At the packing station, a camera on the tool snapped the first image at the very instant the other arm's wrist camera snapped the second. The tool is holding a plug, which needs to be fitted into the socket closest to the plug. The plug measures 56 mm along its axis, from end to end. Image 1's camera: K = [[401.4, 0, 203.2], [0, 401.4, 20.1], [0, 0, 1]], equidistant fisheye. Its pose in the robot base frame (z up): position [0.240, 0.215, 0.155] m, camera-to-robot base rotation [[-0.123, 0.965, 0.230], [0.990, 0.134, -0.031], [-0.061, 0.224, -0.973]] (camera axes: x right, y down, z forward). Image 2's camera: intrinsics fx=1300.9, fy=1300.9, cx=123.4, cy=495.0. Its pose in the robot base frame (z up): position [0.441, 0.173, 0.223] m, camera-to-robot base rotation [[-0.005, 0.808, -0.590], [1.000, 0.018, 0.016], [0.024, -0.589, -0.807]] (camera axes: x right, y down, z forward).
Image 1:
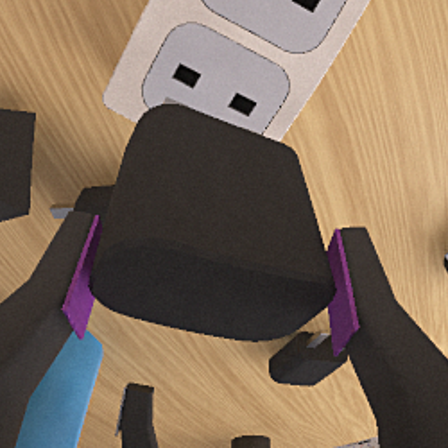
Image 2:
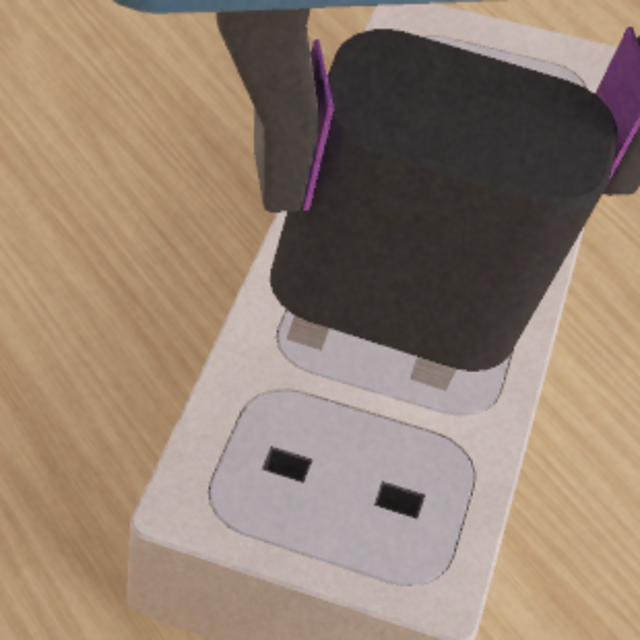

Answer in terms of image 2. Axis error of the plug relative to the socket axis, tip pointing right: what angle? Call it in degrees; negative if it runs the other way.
-5
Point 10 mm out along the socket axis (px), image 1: (213, 102)
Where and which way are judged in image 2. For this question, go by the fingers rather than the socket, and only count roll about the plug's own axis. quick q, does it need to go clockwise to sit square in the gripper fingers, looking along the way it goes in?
no
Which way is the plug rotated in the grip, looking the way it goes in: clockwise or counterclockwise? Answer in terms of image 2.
clockwise
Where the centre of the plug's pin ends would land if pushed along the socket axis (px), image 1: (215, 80)
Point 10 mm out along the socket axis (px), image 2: (351, 449)
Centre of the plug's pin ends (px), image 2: (367, 358)
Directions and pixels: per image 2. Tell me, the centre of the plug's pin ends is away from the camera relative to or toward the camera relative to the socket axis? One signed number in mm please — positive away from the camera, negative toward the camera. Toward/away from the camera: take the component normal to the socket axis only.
4
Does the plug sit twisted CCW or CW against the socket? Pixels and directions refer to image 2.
It sits twisted 3° CCW.
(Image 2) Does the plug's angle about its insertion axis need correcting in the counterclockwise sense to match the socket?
No.
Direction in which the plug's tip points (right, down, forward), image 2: [-0.09, 0.50, 0.86]
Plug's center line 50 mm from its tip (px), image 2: (457, 143)
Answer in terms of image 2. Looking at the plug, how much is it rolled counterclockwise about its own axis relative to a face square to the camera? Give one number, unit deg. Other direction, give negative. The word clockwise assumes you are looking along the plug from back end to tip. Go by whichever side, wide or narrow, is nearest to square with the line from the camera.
5
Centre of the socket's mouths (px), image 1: (214, 90)
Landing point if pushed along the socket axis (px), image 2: (339, 465)
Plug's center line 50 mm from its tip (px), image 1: (214, 275)
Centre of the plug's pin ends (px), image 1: (211, 120)
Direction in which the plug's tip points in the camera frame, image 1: [0.01, -0.33, 0.95]
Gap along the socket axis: 30 mm
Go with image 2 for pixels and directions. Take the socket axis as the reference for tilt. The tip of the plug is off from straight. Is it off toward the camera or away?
away
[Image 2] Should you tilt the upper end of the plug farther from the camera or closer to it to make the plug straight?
farther
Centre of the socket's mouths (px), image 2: (343, 482)
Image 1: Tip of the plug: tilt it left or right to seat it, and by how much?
Right by 3°
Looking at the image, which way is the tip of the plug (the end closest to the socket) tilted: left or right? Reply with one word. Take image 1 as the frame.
left
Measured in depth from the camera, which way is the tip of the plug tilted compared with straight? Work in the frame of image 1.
Toward the camera
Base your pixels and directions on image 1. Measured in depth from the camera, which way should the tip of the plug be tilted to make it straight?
Away from the camera
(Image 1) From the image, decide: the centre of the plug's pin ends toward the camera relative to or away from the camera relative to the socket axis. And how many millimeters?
Toward, 4 mm
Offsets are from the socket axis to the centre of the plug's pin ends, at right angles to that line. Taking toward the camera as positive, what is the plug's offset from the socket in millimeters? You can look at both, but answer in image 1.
4 mm
